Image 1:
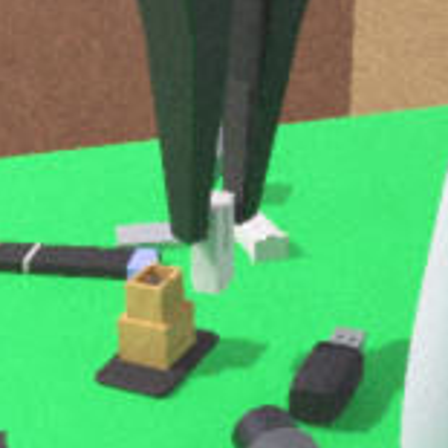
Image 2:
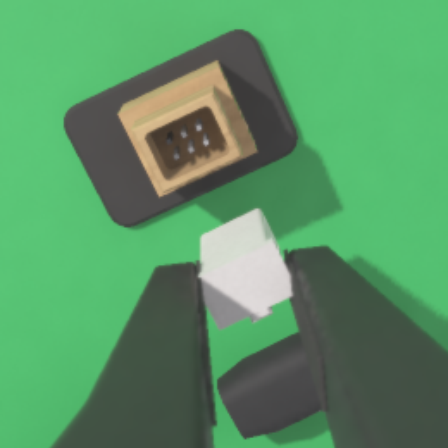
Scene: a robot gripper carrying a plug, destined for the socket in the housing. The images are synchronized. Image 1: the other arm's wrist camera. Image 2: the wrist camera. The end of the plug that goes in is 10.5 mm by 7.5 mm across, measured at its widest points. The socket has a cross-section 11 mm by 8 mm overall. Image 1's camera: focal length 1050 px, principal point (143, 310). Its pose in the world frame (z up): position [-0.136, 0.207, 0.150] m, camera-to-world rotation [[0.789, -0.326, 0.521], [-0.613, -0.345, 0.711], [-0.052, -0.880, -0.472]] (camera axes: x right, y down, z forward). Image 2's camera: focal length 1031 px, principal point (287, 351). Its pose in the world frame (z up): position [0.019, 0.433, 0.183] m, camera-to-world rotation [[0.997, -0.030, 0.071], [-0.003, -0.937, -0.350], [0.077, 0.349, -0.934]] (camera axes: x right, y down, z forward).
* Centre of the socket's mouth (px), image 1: (154, 275)
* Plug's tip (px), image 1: (213, 284)
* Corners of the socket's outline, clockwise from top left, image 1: (131, 281), (150, 264), (176, 269), (158, 286)
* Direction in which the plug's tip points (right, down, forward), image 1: [0.05, 0.88, 0.47]
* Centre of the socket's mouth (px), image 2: (187, 143)
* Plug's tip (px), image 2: (239, 242)
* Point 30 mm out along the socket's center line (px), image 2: (184, 183)
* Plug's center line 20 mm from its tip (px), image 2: (244, 278)
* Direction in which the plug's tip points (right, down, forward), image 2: [-0.08, -0.35, 0.93]
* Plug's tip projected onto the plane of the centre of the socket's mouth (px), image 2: (239, 242)
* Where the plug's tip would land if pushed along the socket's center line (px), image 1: (213, 285)
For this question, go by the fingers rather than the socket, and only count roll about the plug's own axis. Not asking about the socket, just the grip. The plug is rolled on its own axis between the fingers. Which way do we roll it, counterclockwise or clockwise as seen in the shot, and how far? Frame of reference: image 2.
Clockwise, 20°
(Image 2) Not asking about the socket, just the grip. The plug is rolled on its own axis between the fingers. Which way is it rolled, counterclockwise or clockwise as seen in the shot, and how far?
Counterclockwise, 20°
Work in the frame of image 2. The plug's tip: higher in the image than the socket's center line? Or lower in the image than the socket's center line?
Lower
